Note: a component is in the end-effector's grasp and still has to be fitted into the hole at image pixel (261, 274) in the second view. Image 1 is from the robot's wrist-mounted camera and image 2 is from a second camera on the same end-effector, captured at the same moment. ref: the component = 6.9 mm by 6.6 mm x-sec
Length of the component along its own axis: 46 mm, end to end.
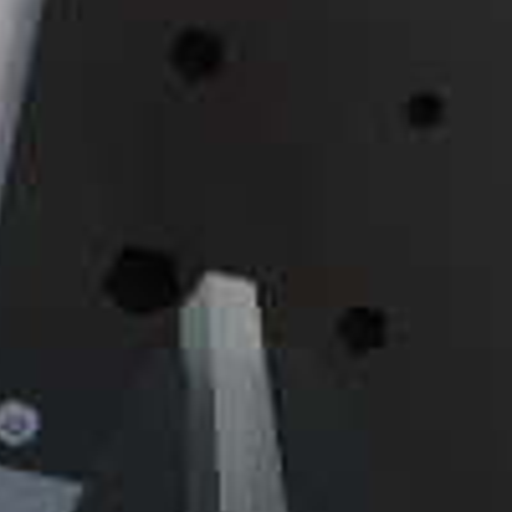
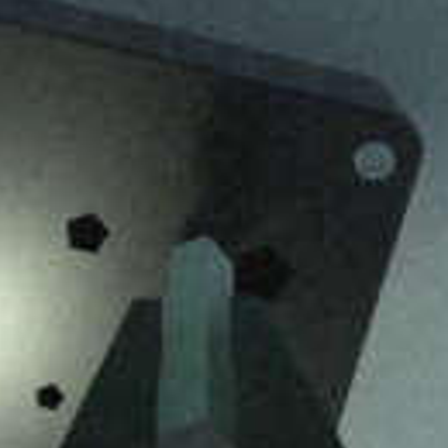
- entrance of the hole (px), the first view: (143, 281)
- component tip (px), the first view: (222, 307)
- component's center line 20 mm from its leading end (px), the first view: (229, 395)
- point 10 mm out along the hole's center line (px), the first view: (139, 319)
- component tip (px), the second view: (199, 264)
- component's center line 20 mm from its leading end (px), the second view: (197, 331)
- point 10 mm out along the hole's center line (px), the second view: (266, 305)
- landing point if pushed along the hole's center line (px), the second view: (199, 258)
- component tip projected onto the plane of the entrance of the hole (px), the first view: (221, 299)

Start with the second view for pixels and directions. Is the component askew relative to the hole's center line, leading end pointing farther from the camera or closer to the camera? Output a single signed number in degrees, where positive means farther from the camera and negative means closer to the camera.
0

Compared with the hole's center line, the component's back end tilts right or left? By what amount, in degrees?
1 degree left

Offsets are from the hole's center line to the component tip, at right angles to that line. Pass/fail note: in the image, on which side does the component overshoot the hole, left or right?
Left

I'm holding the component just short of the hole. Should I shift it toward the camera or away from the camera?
I should shift it away from the camera.

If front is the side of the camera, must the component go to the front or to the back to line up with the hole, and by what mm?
To the back, 2.4 mm.
